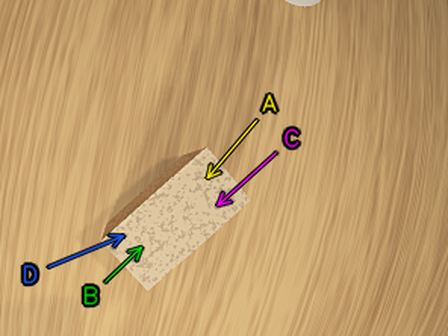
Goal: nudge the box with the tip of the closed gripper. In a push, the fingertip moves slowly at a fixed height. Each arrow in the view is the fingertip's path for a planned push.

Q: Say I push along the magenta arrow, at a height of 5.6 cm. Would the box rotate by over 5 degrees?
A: Yes
